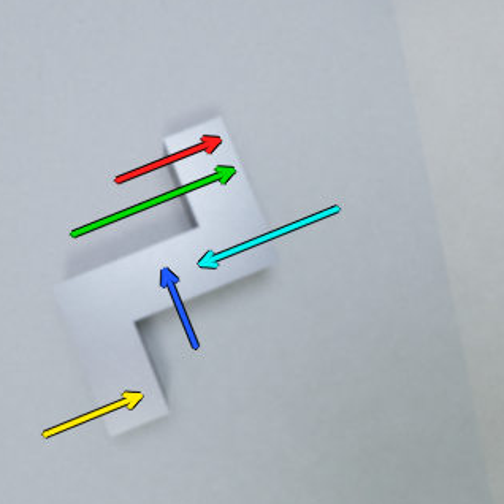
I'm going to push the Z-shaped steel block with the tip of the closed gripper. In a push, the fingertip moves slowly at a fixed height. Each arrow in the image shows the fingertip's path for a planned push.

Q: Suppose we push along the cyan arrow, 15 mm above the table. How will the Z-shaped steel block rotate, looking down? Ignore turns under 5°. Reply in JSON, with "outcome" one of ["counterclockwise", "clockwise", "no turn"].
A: {"outcome": "no turn"}
